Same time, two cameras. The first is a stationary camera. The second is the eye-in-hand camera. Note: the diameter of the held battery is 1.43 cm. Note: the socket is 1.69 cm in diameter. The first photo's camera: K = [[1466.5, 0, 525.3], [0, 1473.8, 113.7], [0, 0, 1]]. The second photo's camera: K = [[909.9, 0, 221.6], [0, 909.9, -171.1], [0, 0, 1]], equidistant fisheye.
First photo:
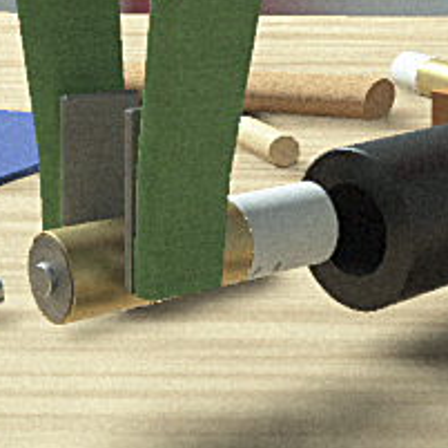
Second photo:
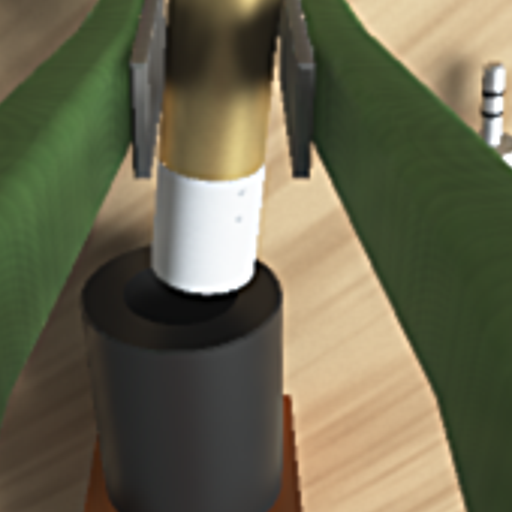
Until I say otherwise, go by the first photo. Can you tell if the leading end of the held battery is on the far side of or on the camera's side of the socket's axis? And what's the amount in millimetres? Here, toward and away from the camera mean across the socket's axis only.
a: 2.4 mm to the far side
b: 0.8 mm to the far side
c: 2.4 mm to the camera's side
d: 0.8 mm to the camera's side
a
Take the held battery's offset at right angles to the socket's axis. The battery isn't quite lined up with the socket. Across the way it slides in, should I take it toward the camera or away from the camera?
toward
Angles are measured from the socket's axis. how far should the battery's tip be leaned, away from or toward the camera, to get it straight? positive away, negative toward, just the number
+6°
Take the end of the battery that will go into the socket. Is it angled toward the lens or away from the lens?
Toward the lens
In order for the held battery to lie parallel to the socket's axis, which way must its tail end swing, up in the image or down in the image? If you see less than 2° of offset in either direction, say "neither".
down
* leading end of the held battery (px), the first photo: (313, 221)
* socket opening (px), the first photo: (352, 230)
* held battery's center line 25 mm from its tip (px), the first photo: (191, 248)
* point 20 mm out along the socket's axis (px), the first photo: (267, 254)
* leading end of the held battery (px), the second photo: (202, 266)
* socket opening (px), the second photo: (180, 291)
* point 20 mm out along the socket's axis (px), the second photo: (173, 175)
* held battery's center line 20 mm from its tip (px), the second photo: (212, 143)
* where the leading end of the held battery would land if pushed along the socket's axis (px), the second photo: (203, 299)
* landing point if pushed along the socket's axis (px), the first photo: (338, 215)
